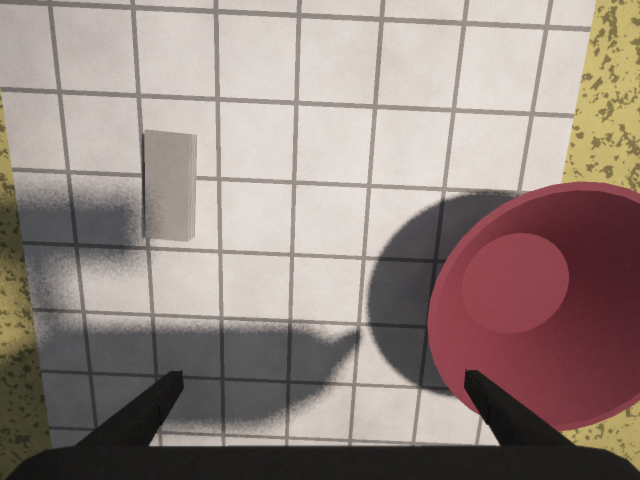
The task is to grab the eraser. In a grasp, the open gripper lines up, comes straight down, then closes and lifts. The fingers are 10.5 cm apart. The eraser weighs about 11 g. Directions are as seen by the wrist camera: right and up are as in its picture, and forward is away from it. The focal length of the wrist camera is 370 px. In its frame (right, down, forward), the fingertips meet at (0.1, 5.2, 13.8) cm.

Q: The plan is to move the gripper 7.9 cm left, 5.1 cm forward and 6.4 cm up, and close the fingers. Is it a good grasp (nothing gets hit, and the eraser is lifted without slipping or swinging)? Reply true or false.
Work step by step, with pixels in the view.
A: Open fingertips: (66, 215) and (271, 214)
Their height above the table: 0.8 cm
Way in: clear.
The fingers overlap it by 0.3 cm from their tips.
Width at the pads: 2.1 cm
Once gripped, the pads press on it about 5° from head-on.
Weight: about 11 g
Center of mass: (171, 186), 1.5 cm horizontally from the middle of where it's gripped
The pads can hold that.
Answer: true
